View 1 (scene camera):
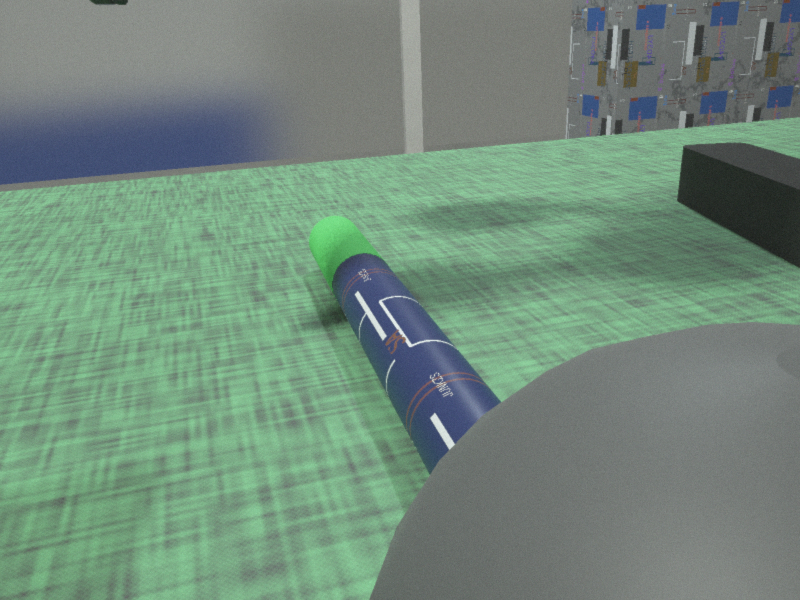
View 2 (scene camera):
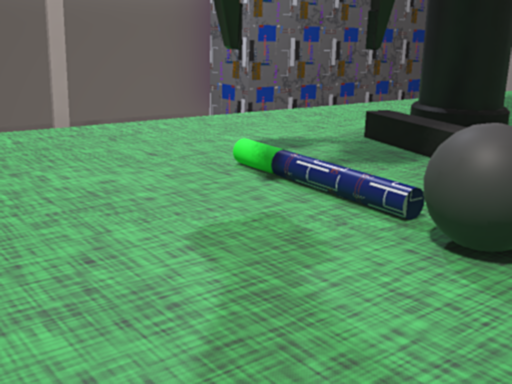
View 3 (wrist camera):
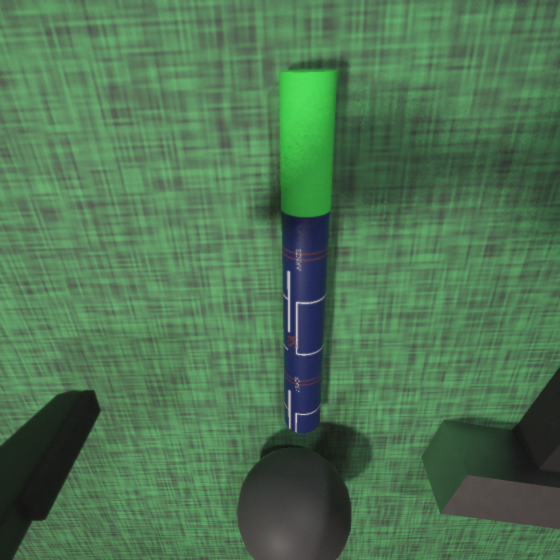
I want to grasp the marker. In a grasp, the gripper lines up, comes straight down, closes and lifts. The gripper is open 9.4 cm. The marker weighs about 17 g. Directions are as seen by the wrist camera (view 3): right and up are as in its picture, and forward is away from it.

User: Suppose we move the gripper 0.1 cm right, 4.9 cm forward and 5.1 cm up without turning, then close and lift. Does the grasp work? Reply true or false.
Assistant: true
